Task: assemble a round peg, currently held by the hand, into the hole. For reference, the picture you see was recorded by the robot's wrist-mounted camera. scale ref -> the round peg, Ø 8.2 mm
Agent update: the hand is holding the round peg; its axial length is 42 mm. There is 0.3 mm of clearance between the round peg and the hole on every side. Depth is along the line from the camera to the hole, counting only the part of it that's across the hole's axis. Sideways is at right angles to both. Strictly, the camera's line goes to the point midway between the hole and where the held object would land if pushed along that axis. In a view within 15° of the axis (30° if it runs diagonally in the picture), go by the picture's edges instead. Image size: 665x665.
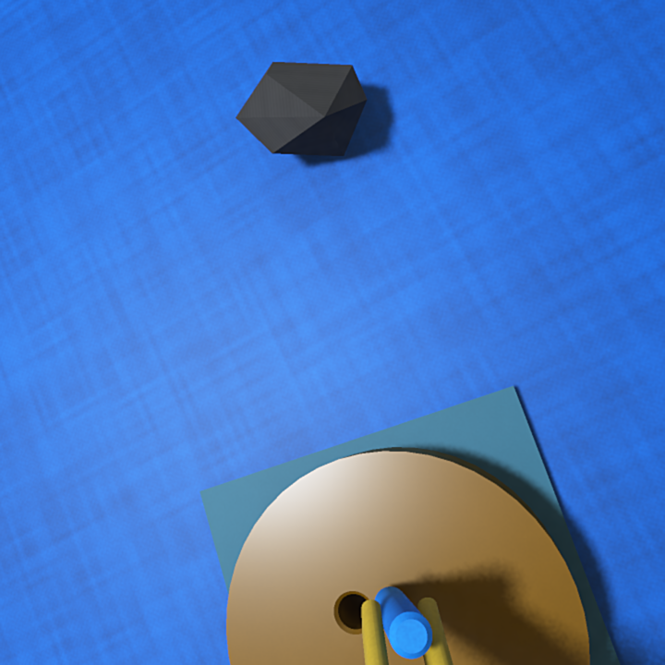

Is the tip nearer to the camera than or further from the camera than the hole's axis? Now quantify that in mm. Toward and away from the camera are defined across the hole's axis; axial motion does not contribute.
Nearer, 8.0 mm
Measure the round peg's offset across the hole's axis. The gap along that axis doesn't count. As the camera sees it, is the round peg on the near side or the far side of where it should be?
the near side
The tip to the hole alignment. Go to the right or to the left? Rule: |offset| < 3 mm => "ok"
Left
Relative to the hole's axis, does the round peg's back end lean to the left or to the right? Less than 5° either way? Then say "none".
Right
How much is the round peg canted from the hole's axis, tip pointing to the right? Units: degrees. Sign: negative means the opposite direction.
-7
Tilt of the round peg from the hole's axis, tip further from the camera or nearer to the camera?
Further
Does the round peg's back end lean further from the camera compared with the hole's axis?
No
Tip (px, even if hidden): [390, 603]
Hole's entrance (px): [353, 612]
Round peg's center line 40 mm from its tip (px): [409, 633]
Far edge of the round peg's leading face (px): [384, 614]
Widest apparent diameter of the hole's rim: 37 px
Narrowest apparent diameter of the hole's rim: 33 px
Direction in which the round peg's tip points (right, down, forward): [0.00, 0.26, 0.96]
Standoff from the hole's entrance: 2.1 mm
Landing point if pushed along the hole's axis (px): [391, 600]
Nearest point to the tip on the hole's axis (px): [352, 615]
